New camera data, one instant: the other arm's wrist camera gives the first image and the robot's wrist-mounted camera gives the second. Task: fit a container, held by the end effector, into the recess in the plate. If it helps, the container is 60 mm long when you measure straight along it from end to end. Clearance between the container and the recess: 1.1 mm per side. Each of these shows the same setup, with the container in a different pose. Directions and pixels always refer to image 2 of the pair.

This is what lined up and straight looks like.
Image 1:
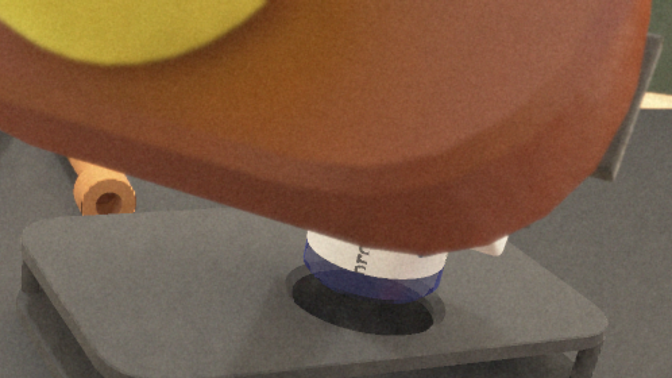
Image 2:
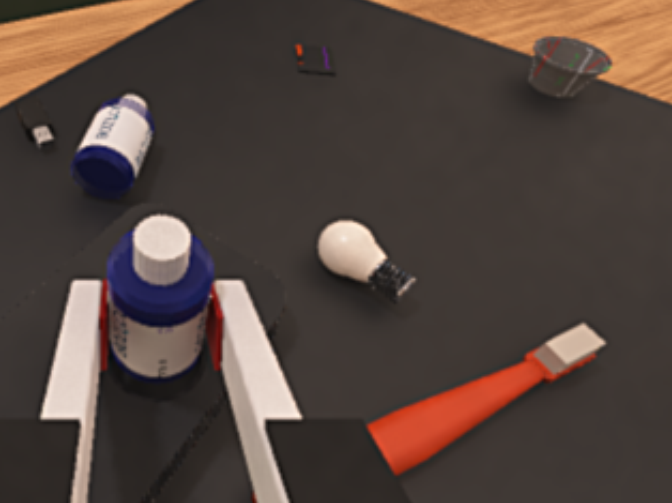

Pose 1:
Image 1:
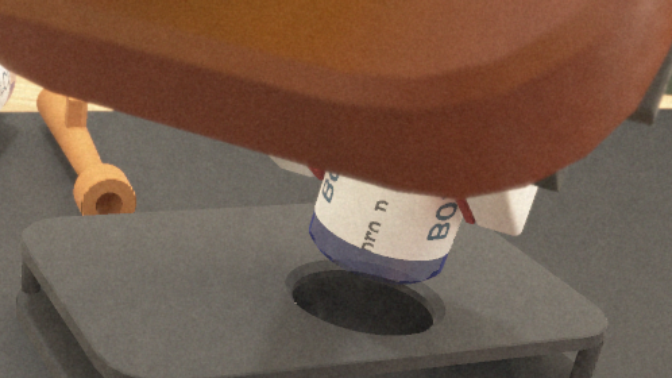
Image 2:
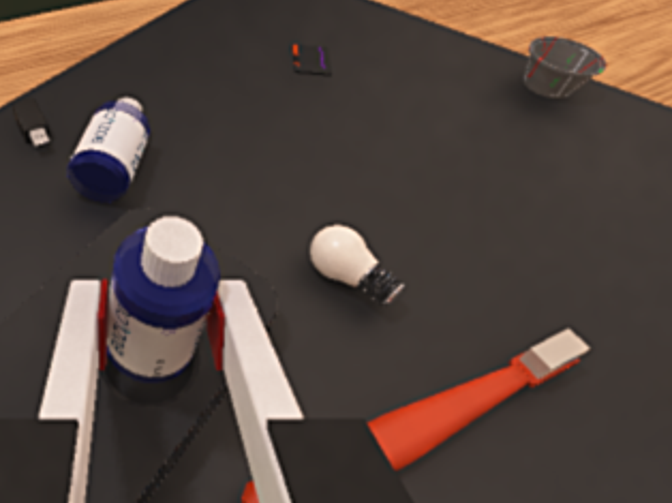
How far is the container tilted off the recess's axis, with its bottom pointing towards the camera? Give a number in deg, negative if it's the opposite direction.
+1

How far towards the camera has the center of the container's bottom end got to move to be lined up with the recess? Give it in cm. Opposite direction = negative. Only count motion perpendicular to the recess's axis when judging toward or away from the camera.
0.0
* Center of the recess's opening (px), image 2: (148, 355)
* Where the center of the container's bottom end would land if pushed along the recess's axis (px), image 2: (147, 355)
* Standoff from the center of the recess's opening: 1.1 cm

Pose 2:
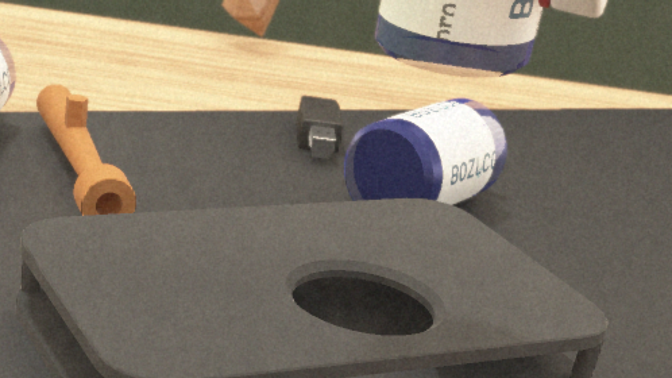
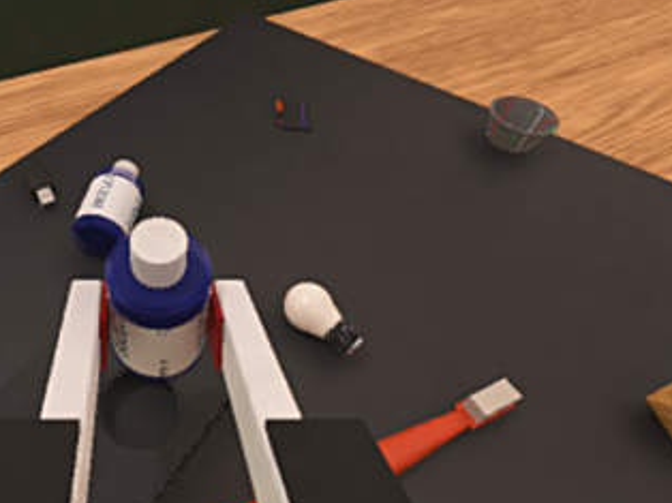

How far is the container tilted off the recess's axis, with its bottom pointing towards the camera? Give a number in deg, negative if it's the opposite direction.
-1

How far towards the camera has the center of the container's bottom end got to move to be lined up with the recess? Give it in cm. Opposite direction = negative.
-0.1
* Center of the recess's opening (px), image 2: (140, 404)
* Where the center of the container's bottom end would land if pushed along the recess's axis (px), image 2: (154, 406)
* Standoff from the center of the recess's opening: 5.9 cm

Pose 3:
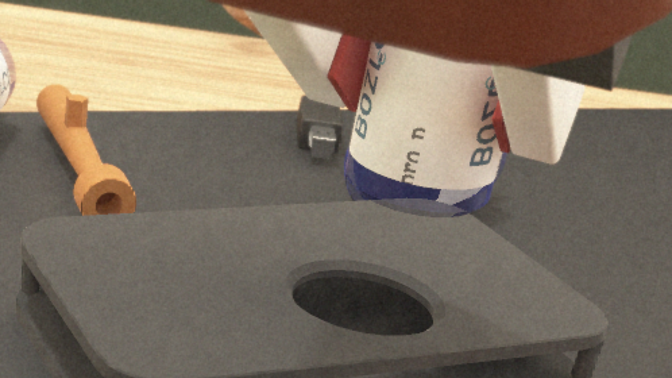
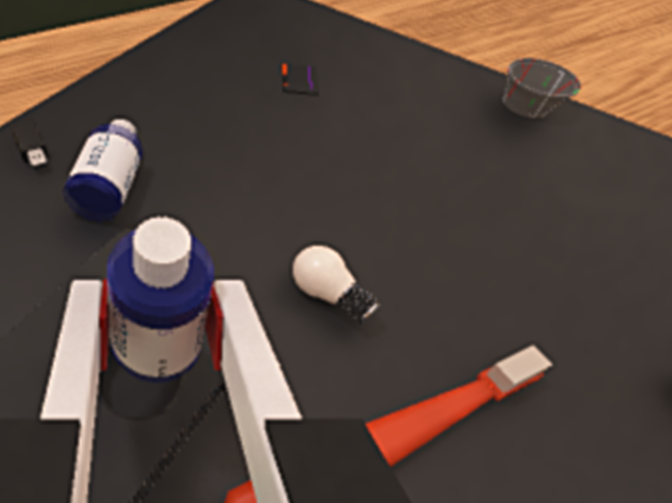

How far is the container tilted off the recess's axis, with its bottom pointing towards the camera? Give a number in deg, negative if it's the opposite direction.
0

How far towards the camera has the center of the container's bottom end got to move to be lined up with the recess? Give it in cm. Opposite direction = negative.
-0.1
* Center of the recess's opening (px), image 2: (138, 371)
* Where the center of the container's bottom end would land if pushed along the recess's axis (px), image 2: (153, 375)
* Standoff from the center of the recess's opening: 2.9 cm

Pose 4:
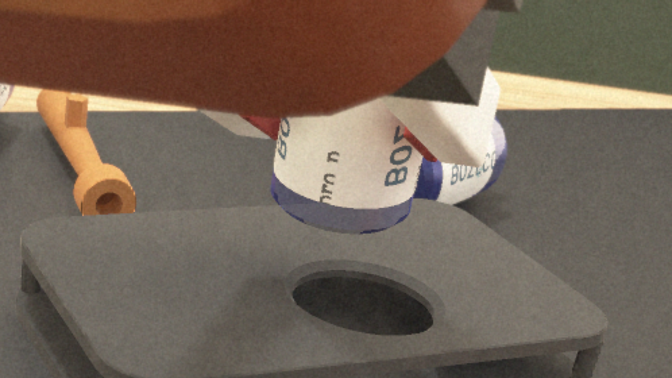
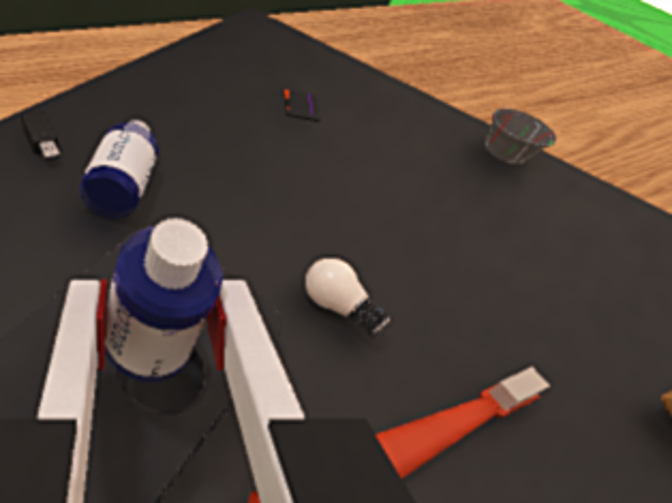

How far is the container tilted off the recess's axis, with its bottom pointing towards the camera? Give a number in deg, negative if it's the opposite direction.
-3

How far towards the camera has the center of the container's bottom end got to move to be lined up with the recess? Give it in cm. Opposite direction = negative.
-0.5
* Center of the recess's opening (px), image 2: (163, 365)
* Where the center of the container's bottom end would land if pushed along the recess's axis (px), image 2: (137, 368)
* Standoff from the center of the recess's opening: 2.1 cm

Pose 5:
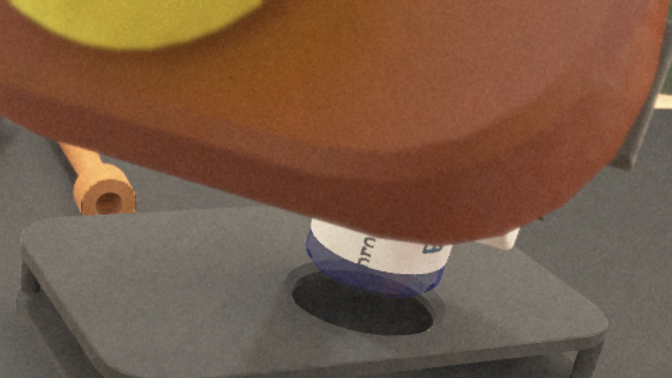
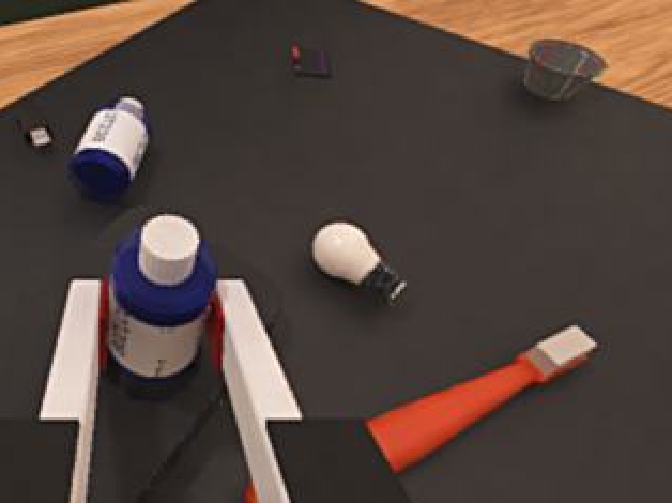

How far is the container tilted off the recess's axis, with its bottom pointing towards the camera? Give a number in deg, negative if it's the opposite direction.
0

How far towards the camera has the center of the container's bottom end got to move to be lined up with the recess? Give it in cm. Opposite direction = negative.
-0.1
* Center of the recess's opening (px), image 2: (150, 351)
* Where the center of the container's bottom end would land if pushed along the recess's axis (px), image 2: (150, 352)
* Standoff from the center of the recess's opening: 0.8 cm
